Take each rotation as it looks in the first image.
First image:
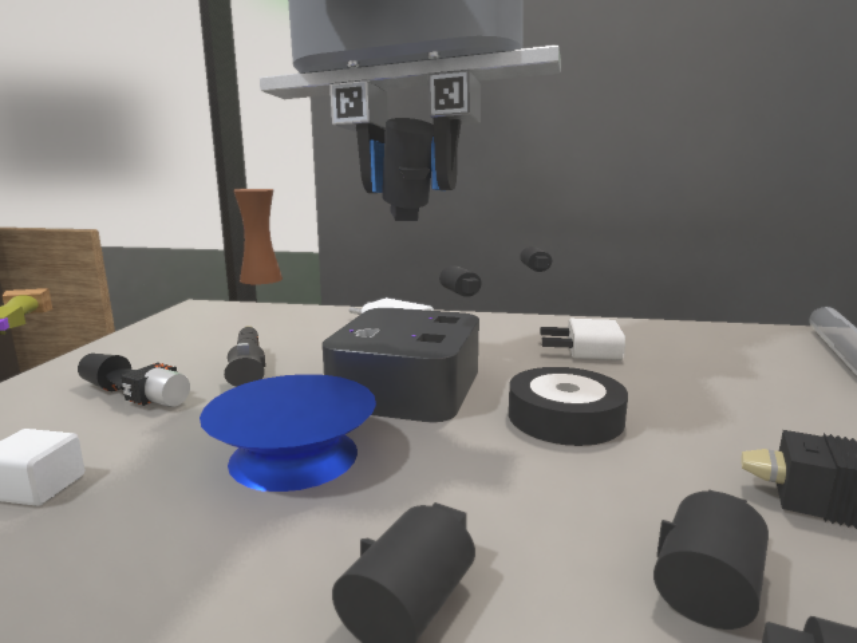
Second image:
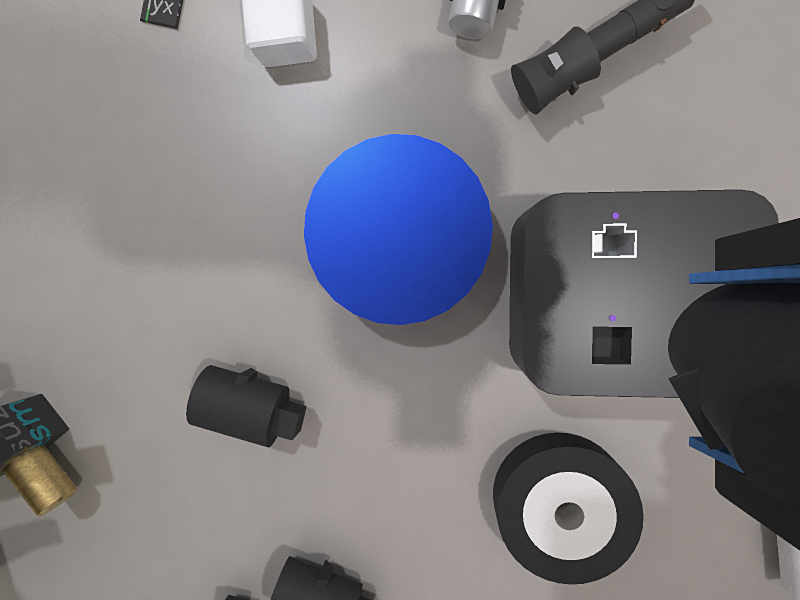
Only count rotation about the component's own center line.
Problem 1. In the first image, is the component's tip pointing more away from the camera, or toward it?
Away
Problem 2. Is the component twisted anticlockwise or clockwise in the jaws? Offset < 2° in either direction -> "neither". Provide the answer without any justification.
Anticlockwise
